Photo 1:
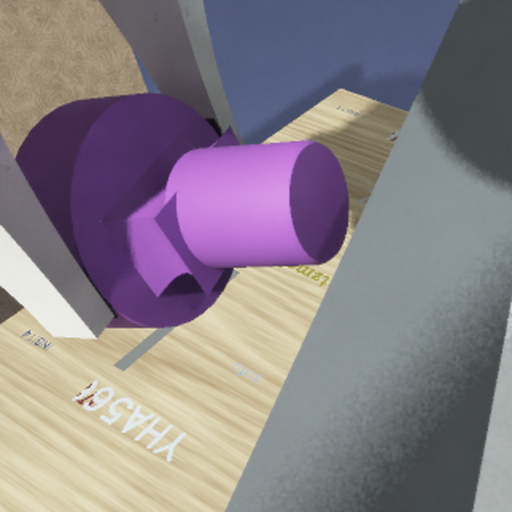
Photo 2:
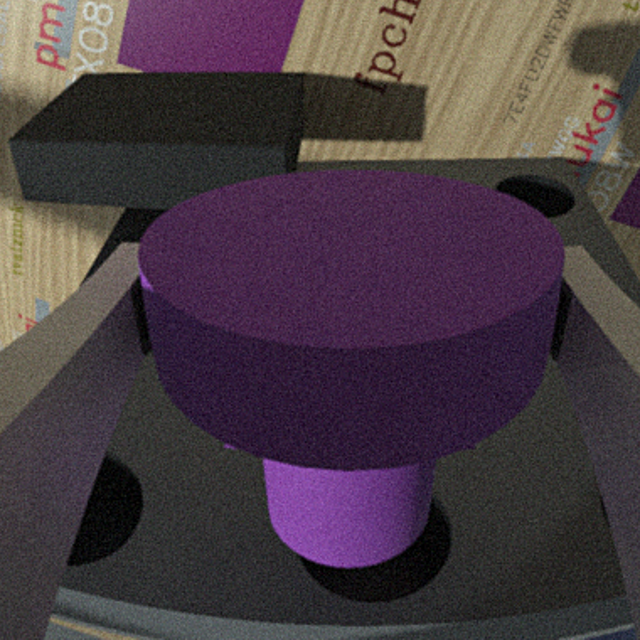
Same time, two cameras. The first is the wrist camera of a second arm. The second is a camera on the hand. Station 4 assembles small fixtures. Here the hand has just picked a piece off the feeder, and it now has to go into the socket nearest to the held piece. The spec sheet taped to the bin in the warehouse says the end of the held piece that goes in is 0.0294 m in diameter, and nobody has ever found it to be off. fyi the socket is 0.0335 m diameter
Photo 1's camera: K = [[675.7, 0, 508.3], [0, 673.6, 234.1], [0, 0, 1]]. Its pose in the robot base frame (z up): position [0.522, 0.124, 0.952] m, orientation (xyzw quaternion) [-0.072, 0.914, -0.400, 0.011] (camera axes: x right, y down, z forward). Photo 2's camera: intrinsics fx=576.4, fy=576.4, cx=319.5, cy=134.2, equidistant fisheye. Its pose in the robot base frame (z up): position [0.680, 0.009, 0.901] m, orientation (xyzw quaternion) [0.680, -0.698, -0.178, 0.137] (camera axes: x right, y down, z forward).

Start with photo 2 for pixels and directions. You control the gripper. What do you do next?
Tilt the piece's tail end 13° towards the camera, pivoting on its tip. Move the piece 5.2 mm right and 3.3 mm away from the camera. Then slide it straight in.
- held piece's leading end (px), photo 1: x=321, y=202
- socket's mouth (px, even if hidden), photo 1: x=406, y=207
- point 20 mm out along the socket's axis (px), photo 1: x=325, y=198
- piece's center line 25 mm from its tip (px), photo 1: x=228, y=207
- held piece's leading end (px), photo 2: x=349, y=509
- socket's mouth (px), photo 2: x=374, y=533
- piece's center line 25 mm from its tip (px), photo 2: x=350, y=413
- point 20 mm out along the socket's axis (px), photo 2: x=377, y=491
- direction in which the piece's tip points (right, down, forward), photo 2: [0.02, 0.97, 0.22]
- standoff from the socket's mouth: 18.7 mm
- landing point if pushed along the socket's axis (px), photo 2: x=349, y=546
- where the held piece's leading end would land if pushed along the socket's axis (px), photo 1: x=399, y=212

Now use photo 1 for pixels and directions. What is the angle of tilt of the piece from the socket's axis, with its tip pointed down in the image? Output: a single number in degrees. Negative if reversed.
-9

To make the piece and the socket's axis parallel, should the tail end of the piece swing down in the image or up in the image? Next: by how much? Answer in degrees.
9° up
